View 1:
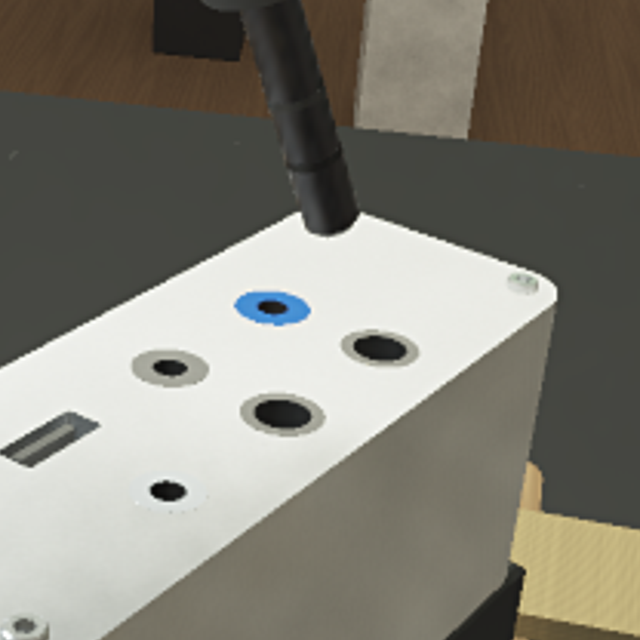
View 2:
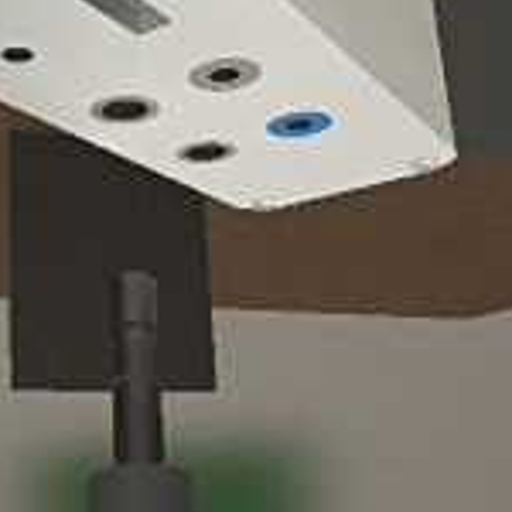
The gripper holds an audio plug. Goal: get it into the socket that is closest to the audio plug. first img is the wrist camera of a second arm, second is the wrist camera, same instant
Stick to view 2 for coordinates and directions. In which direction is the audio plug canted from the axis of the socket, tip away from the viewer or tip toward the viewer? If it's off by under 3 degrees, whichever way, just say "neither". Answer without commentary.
Away

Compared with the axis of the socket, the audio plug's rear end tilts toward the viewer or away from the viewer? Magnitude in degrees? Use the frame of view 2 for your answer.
Toward, 21.2 degrees

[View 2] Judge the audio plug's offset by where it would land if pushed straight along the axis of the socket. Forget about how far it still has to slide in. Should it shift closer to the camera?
Yes

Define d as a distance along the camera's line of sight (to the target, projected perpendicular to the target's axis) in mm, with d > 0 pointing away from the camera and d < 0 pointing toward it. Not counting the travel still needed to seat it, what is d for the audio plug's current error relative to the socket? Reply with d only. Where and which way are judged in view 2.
4
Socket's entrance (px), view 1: (282, 414)
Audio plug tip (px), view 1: (334, 226)
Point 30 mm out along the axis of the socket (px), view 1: (305, 175)
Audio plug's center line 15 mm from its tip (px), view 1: (300, 108)
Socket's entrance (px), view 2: (124, 110)
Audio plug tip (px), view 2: (131, 278)
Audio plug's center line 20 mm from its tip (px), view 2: (137, 408)
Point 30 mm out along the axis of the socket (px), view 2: (134, 316)
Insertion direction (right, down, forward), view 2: [-0.04, -0.96, 0.27]
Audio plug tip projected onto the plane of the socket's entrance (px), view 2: (124, 121)
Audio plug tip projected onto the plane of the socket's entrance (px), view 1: (314, 410)

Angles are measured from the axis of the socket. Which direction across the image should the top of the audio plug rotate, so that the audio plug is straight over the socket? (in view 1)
Right
